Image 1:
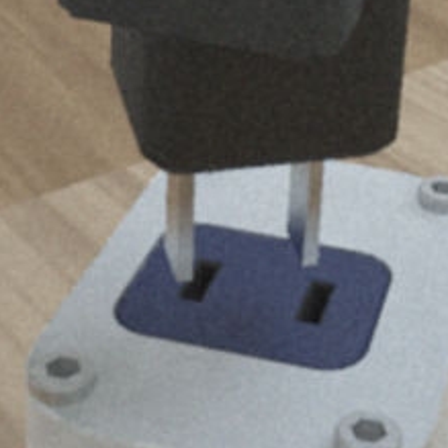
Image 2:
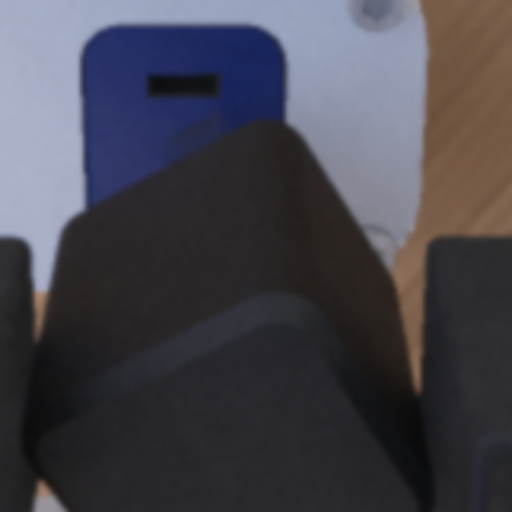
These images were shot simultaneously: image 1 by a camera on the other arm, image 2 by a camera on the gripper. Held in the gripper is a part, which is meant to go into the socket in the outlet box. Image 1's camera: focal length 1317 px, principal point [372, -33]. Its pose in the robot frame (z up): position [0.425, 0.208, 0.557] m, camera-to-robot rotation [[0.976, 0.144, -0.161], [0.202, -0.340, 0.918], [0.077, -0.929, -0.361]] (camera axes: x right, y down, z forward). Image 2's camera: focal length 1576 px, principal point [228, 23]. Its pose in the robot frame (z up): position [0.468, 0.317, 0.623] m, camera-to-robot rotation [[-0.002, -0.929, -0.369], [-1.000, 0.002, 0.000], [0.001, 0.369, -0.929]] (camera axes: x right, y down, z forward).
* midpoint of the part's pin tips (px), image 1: [240, 258]
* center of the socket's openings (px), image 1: [257, 290]
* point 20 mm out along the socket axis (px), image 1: [266, 123]
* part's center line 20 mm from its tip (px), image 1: [249, 80]
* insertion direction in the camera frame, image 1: [-0.08, 0.93, 0.36]
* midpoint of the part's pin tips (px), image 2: [228, 176]
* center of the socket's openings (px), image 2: [184, 140]
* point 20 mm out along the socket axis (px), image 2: [178, 234]
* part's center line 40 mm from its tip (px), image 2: [228, 411]
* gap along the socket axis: 7 mm
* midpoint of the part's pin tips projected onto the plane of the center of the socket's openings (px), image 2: [228, 147]
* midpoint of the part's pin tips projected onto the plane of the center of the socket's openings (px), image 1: [237, 315]

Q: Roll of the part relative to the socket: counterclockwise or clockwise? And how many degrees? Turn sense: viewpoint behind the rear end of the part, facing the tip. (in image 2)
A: counterclockwise, 30.4°

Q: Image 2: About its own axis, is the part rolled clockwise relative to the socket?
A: no

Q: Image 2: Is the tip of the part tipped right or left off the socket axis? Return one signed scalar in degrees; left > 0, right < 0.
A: 0.0

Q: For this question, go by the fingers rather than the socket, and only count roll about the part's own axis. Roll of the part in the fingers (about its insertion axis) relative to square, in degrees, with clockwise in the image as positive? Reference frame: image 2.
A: -30.4°

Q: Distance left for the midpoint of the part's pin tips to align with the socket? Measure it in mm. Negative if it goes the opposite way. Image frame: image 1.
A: -2
